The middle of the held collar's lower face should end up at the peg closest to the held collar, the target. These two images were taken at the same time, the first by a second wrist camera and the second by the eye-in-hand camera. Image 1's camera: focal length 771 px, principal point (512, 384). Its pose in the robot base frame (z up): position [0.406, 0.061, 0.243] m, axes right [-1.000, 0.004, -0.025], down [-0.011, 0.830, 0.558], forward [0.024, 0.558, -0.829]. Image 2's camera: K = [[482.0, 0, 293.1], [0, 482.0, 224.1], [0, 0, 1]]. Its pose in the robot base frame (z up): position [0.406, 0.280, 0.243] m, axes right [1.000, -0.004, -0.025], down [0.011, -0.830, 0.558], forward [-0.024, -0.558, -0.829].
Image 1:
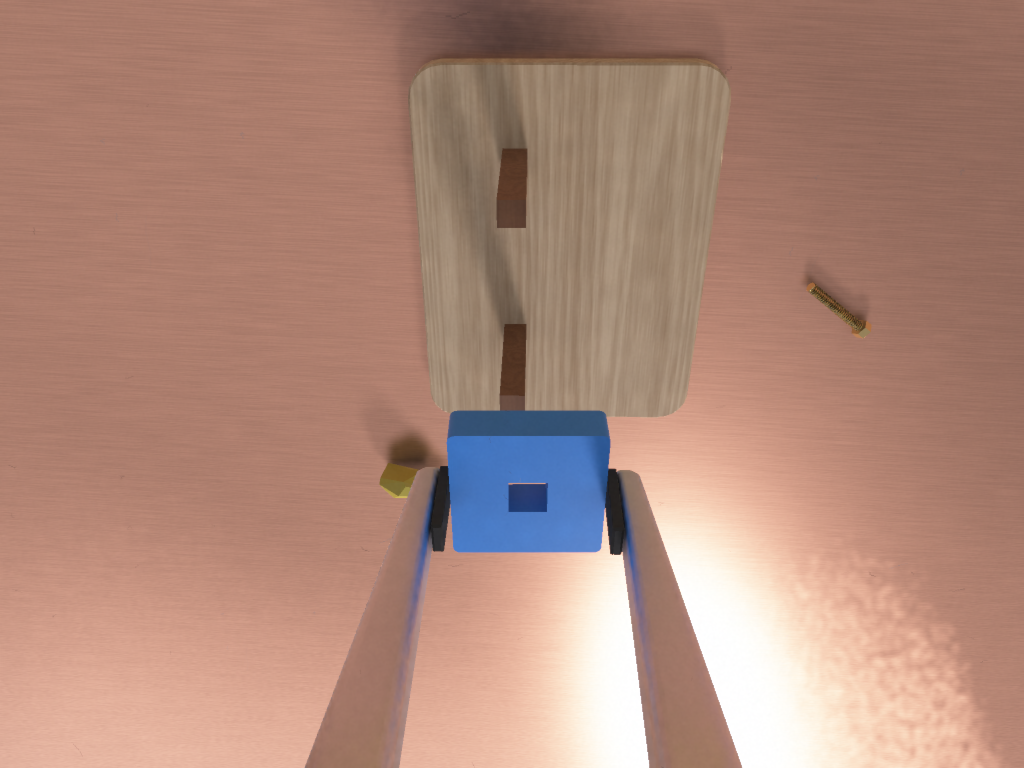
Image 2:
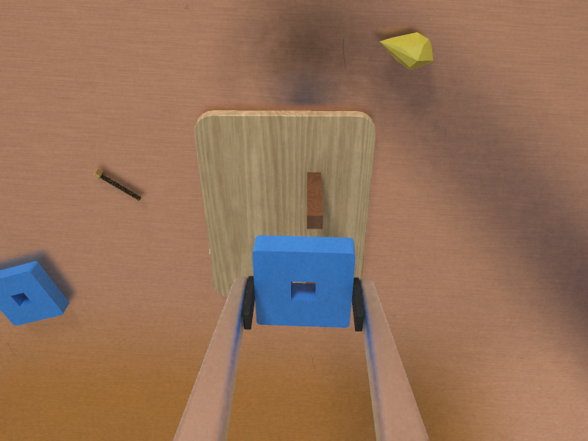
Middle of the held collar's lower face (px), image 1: (527, 470)
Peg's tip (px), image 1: (512, 405)
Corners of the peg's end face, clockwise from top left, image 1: (499, 395), (524, 395), (524, 416), (499, 415)
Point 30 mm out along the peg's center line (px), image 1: (508, 484)
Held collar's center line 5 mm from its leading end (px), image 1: (527, 485)
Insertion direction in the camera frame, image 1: [0.03, -0.56, 0.83]
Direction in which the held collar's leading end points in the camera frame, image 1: [0.00, -0.56, 0.83]
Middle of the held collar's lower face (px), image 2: (304, 274)
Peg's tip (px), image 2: (314, 222)
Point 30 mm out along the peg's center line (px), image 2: (315, 270)
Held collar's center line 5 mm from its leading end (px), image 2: (303, 283)
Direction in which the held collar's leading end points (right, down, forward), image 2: [0.05, -0.56, 0.83]
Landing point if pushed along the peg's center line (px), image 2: (304, 228)
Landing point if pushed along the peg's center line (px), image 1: (528, 396)
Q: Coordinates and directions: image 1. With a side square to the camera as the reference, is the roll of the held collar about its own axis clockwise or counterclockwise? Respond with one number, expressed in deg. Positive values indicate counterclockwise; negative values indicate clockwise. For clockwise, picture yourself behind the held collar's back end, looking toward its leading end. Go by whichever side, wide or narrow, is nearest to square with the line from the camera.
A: -1.5
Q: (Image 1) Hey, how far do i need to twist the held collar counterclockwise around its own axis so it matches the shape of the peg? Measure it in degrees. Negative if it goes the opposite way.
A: +0.1
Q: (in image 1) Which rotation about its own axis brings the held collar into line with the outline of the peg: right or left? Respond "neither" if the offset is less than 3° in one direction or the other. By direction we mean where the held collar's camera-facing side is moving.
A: neither
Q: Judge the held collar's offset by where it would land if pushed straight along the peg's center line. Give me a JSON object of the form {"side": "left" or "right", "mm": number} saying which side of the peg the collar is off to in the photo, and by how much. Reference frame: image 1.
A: {"side": "right", "mm": 4.0}
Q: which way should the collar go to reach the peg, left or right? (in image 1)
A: left
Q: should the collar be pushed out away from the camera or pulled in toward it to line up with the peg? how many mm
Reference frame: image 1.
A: pushed out away from the camera, 3.0 mm
